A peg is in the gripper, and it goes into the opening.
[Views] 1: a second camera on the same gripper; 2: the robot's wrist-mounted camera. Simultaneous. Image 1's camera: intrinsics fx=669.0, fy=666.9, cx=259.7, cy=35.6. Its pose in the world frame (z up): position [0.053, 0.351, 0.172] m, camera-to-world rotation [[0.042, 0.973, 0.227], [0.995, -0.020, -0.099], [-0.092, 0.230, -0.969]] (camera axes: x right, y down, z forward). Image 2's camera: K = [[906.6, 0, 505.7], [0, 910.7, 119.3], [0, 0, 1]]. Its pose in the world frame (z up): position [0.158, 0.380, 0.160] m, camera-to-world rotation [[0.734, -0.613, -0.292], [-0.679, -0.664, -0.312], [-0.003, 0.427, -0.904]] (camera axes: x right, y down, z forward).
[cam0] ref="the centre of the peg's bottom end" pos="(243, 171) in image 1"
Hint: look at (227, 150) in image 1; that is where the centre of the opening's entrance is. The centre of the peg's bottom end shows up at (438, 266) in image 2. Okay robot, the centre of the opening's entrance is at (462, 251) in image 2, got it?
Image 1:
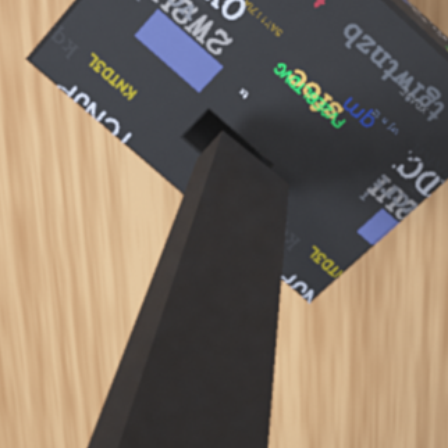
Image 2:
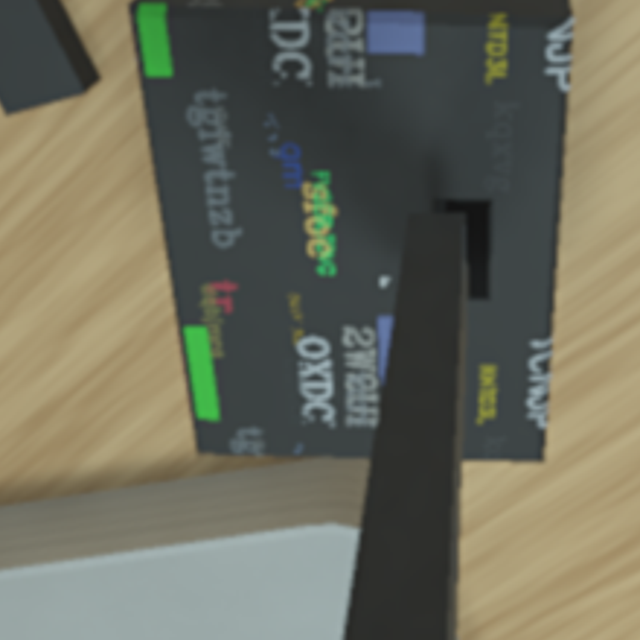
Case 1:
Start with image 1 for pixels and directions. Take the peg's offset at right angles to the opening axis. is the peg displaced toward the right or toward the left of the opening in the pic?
toward the right
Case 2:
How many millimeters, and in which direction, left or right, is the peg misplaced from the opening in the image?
4.1 mm, right
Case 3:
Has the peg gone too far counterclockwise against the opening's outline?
Yes
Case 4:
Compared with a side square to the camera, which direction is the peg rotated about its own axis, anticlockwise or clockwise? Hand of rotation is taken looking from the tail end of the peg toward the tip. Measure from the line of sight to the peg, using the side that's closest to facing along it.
clockwise
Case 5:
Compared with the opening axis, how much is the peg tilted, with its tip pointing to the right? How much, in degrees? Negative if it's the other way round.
-1
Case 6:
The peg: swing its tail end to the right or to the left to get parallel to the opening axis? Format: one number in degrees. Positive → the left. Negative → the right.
1
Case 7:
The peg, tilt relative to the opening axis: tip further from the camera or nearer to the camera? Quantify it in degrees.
2 degrees nearer
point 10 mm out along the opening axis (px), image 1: (219, 172)
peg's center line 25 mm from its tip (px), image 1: (225, 249)
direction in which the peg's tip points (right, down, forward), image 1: [0.08, -0.27, 0.96]
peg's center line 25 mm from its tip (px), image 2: (427, 392)
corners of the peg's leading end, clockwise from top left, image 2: (408, 213), (465, 213), (467, 315), (413, 316)
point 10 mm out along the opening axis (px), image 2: (458, 293)
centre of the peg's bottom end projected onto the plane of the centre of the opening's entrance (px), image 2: (442, 231)
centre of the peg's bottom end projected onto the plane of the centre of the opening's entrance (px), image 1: (248, 152)
